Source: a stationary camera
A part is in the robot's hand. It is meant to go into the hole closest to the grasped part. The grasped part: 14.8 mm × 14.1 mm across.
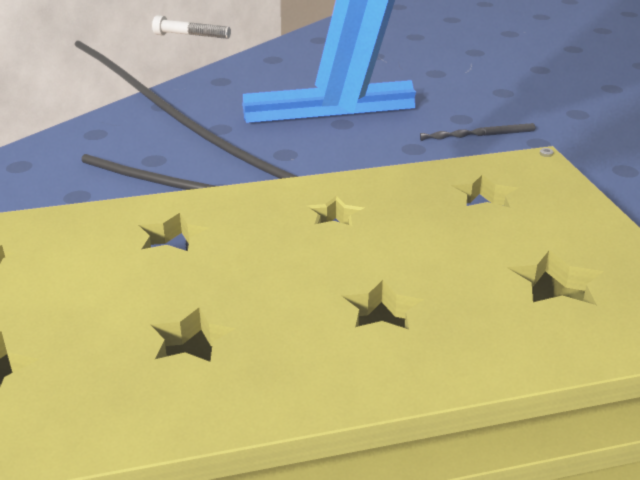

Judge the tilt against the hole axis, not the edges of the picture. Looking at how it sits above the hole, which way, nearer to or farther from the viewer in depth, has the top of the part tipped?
Toward the viewer
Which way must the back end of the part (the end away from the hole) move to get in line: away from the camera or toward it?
Away from the camera
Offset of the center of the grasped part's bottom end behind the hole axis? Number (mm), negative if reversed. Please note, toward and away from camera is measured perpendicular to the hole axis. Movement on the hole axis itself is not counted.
-0.7
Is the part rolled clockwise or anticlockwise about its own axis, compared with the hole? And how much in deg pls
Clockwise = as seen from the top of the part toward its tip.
0°
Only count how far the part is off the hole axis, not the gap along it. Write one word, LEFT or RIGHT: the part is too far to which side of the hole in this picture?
RIGHT
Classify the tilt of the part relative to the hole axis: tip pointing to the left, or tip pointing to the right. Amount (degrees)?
Left, 12°
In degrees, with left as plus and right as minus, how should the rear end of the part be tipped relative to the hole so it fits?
+12°
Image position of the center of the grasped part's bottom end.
[339, 95]
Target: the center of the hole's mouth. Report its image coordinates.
[334, 211]
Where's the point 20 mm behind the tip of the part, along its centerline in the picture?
[355, 39]
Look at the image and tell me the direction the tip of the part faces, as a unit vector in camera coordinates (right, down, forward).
[-0.19, 0.62, 0.76]
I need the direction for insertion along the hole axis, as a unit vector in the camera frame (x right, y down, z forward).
[0.00, 0.84, 0.55]
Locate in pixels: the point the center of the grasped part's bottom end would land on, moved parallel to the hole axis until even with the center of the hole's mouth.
[337, 212]
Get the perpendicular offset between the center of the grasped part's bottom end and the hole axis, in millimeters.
1.2 mm
